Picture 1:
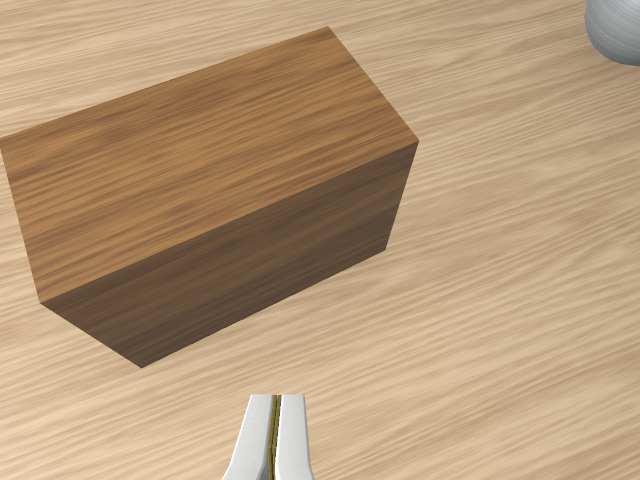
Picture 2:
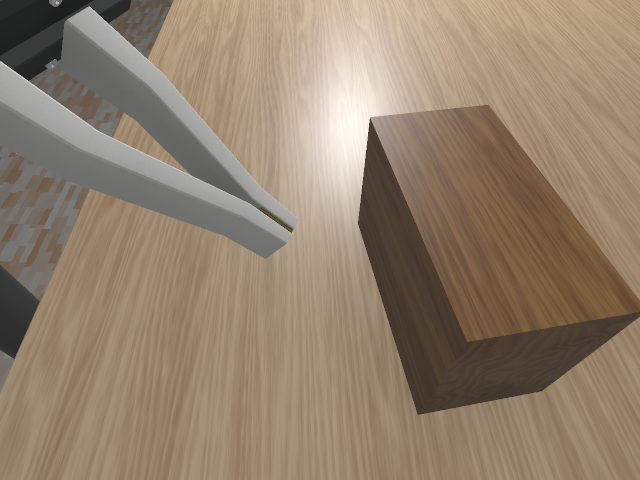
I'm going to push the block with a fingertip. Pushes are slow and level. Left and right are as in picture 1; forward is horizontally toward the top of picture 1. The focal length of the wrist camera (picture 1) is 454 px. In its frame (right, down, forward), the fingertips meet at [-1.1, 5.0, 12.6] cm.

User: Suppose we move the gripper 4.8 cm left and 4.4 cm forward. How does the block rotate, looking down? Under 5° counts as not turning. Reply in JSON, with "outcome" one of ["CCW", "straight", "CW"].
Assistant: {"outcome": "CW"}
